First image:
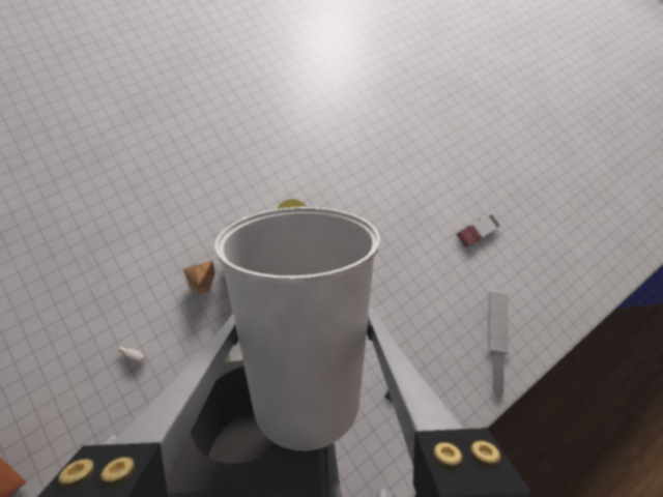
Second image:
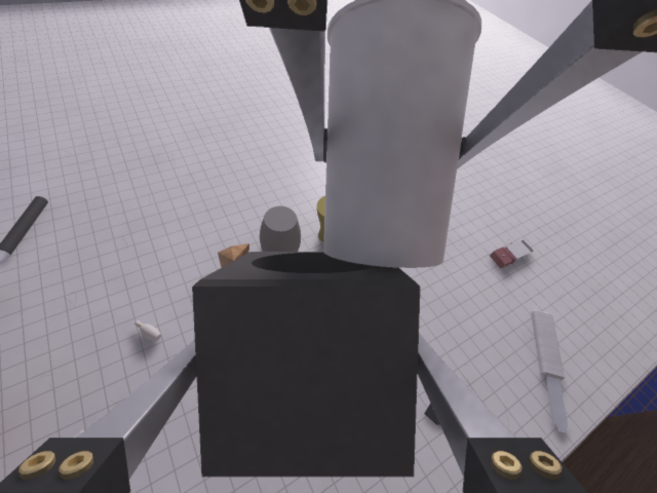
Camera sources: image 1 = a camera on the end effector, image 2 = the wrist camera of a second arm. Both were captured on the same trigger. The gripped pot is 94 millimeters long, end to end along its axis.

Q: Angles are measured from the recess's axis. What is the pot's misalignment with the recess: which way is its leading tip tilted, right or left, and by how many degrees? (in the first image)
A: Left, 3 degrees
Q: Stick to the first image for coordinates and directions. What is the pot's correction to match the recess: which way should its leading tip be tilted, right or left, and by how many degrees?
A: Right, 3 degrees
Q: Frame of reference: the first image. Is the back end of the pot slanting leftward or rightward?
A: It slants rightward.
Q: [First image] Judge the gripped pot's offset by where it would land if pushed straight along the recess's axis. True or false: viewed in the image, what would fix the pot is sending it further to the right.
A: False
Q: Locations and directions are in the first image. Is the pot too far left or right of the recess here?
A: right
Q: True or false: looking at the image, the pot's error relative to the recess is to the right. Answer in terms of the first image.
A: True
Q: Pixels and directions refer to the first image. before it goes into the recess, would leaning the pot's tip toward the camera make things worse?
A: no
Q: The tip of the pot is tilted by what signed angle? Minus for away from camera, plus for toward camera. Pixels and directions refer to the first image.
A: -3°
